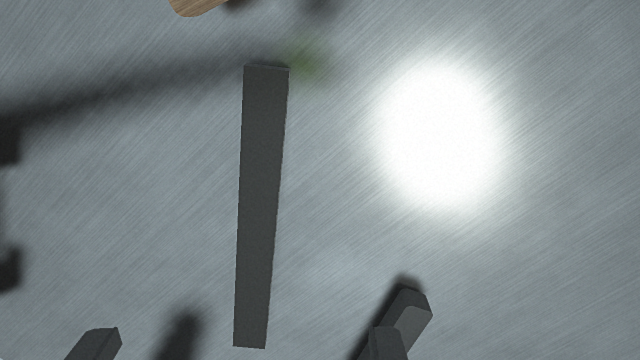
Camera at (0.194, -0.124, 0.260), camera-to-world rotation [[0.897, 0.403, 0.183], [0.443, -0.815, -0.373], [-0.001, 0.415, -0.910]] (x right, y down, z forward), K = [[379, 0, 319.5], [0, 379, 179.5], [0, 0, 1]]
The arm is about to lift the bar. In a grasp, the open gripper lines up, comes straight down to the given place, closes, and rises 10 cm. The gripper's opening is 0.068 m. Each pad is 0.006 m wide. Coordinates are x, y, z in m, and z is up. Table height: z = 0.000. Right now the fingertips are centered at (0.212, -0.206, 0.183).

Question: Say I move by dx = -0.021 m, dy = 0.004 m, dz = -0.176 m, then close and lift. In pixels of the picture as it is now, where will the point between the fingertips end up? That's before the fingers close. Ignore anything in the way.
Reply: (264, 118)

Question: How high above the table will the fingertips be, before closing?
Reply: 0.007 m

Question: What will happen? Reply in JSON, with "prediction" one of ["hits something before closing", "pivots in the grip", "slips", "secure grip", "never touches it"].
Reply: {"prediction": "secure grip"}
